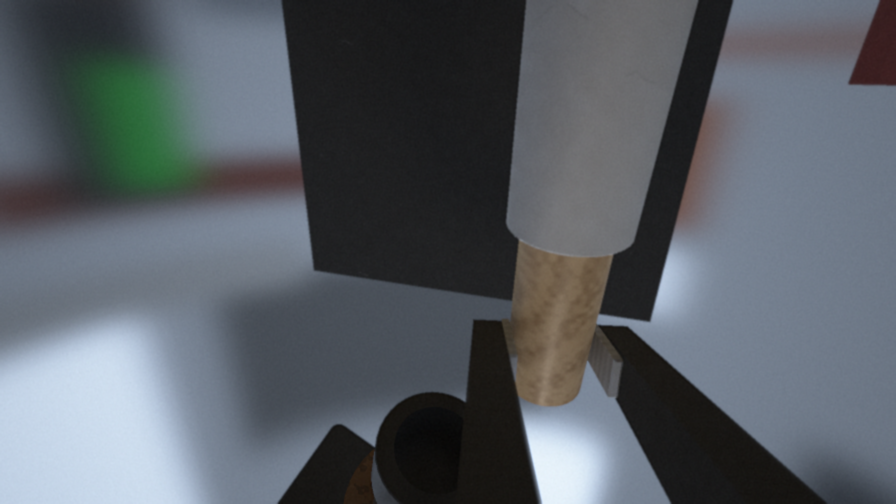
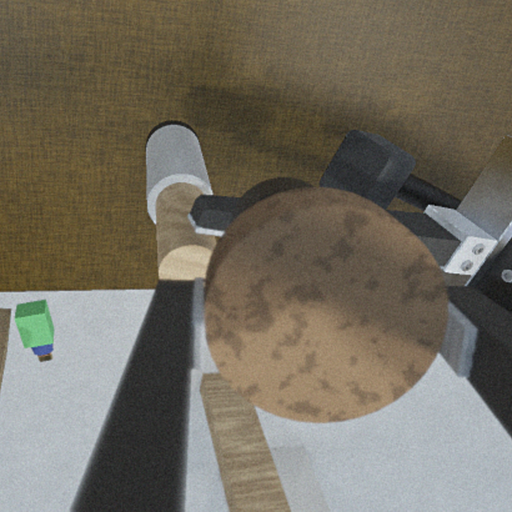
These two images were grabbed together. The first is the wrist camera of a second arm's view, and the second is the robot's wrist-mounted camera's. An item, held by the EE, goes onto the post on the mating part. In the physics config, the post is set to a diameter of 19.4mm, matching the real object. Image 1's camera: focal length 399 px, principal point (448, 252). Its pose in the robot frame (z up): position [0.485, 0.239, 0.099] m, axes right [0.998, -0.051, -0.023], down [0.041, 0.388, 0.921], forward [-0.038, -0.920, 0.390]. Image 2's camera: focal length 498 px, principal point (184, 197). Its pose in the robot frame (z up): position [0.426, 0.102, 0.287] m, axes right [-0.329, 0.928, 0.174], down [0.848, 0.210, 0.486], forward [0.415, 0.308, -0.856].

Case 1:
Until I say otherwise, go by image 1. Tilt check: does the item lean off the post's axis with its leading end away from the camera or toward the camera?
toward

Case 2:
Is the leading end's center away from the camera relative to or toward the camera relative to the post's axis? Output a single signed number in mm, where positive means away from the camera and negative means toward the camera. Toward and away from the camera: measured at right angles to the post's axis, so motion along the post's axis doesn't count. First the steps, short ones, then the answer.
Image 1: leading end at (436, 447), post at (542, 376)
Image 2: leading end at (281, 227), post at (190, 272)
Let g be the gap along the axis, d the offset away from image 1's camera, and s the offset to the right in image 1
s ≈ -23.9 mm
In image 1 it looks 21.4 mm out along the axis: 0.71 g - 0.69 d - 0.11 s = 21.4
In image 2 it looks 26.7 mm across the axis (right is positive): -0.94 d - 0.33 s = 26.7
Solving: g = 7.0 mm, d = -20.0 mm
Answer: -20.0

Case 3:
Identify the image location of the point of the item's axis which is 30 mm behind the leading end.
(420, 494)

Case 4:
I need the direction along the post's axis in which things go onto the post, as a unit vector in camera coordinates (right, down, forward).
[0.01, -0.88, -0.48]

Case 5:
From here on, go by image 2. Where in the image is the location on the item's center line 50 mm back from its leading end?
(322, 315)

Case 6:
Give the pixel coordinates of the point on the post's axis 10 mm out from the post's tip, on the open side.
(193, 293)

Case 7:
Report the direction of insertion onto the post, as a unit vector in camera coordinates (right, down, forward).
[-0.08, -0.47, 0.88]

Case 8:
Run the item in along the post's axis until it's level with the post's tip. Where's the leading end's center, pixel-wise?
(275, 214)

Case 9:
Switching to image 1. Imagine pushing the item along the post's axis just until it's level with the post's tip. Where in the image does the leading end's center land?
(436, 426)
